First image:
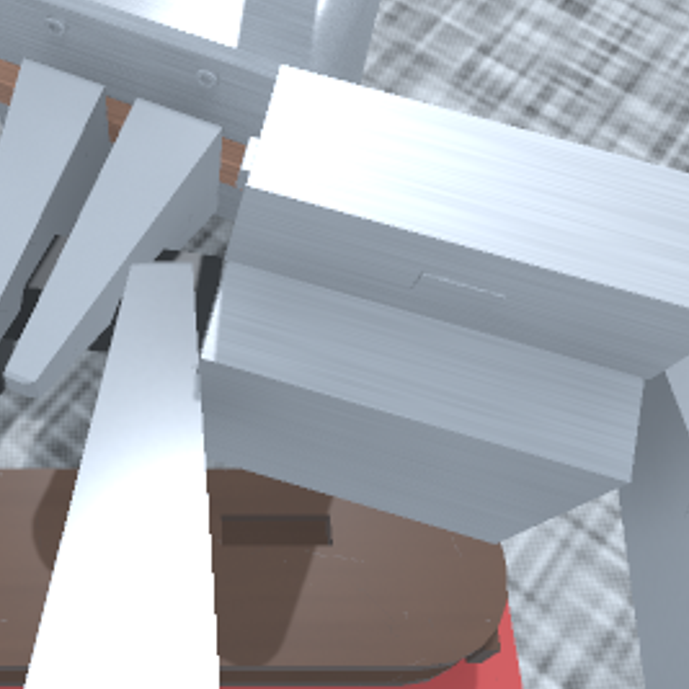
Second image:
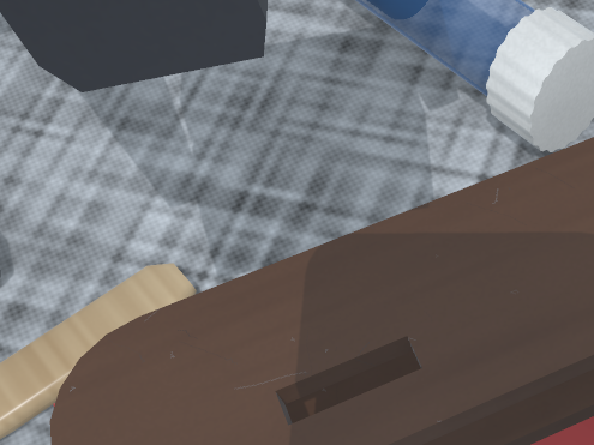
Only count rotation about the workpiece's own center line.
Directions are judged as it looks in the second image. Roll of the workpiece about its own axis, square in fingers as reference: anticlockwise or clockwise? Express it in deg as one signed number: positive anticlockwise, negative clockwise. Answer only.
-17
